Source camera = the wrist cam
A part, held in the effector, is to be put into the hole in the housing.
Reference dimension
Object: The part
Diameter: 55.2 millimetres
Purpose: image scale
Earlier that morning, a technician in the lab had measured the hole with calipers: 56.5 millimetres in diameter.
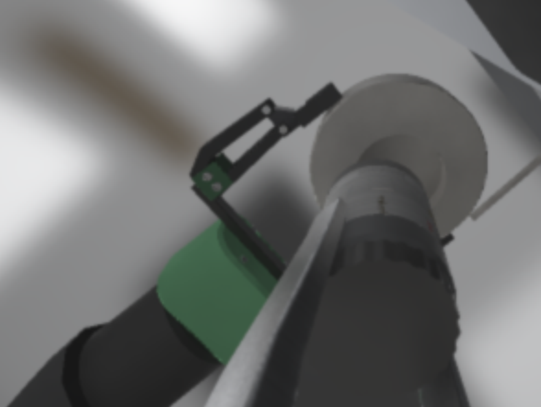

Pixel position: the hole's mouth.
[400, 179]
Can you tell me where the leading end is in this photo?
[376, 206]
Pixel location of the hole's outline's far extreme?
[407, 221]
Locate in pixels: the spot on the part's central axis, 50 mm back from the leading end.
[378, 257]
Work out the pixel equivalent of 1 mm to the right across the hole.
1.7
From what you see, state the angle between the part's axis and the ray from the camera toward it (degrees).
25.0°
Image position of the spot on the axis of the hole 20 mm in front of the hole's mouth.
[403, 193]
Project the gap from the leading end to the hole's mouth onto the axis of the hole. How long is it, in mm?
Can't tell exactly from this far: probably 5 to 33 mm. A closer look would settle it.
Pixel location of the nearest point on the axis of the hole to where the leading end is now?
[405, 199]
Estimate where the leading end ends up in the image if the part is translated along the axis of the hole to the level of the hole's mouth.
[374, 185]
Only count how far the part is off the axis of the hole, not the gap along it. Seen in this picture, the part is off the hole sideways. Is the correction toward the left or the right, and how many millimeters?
Toward the right, 16 mm
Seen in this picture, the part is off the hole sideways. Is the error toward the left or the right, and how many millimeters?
Toward the left, 16 mm
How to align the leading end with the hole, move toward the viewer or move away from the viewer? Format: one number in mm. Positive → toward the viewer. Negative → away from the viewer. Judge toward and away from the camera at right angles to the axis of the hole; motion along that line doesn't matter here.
1
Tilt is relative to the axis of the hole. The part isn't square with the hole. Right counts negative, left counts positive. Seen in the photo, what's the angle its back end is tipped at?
2.0°
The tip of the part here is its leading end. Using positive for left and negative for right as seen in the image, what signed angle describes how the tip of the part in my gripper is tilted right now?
-2.0°
